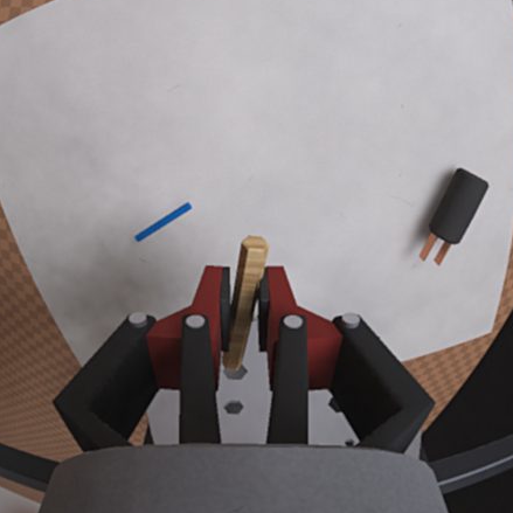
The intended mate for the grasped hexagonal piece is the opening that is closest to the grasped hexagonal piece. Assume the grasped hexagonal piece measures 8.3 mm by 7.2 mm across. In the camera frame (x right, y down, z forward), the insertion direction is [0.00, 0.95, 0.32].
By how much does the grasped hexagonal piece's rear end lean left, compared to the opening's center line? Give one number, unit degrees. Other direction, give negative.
-7

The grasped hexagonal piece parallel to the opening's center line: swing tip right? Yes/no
Yes

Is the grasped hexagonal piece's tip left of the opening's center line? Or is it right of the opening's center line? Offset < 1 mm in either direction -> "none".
none

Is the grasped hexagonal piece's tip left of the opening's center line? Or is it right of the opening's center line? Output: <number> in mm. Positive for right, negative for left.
0

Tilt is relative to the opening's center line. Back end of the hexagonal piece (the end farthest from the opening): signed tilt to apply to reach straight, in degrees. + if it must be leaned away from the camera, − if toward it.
8°

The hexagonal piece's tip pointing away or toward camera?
away

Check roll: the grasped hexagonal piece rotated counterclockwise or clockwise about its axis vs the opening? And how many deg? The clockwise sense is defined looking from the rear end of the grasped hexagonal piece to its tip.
Counterclockwise, 1 degree

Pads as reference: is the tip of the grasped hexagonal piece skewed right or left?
Left

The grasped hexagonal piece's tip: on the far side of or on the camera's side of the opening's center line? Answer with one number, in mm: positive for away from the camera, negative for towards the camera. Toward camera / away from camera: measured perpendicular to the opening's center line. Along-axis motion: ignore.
-4

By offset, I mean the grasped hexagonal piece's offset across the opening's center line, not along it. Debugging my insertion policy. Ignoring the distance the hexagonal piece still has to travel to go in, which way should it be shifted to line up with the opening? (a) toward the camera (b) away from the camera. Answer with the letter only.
b

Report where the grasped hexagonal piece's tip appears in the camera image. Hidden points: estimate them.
(231, 364)

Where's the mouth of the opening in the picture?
(233, 406)

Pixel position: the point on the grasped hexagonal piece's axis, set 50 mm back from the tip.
(249, 275)

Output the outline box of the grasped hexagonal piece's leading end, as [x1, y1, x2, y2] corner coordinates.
[223, 357, 239, 370]

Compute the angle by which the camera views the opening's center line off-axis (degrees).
35 degrees

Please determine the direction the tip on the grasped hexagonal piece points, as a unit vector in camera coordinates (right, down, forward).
[-0.13, 0.88, 0.45]

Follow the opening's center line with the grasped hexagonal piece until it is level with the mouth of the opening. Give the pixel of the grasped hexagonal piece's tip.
(233, 412)
